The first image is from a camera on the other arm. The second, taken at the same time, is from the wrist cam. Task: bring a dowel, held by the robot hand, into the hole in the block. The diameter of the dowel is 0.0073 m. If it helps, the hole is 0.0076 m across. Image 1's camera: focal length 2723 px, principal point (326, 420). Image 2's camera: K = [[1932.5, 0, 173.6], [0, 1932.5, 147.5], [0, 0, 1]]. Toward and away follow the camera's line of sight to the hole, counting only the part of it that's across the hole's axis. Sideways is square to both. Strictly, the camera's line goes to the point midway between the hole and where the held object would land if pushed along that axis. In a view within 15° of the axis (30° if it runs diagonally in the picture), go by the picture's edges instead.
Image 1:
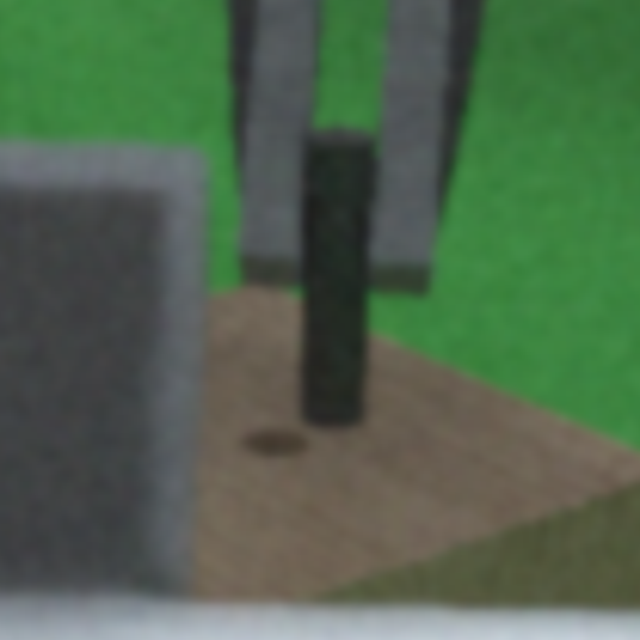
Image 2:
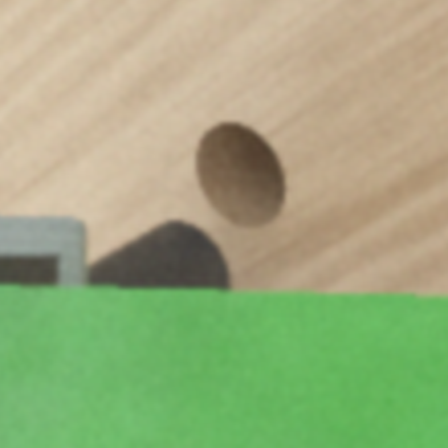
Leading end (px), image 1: (332, 417)
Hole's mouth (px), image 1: (275, 442)
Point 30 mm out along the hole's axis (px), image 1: (283, 181)
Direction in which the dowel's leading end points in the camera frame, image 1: [-0.03, 0.93, 0.36]
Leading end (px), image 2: (186, 270)
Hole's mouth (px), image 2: (240, 175)
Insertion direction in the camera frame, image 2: [0.62, -0.31, 0.72]
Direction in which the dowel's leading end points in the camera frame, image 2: [0.59, -0.32, 0.74]
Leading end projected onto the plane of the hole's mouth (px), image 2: (221, 250)
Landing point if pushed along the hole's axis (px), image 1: (330, 450)

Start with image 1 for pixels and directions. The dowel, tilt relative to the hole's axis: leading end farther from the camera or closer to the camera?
Closer

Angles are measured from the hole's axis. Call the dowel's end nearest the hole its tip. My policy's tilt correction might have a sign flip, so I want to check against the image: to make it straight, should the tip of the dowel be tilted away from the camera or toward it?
The tip should be tilted away from the camera.

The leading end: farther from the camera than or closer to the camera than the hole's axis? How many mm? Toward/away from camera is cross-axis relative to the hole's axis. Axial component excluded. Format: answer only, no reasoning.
Closer, 1.6 mm

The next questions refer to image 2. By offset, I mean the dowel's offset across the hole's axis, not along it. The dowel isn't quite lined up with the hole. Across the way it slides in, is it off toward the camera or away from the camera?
away

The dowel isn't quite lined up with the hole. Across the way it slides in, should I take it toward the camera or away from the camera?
toward
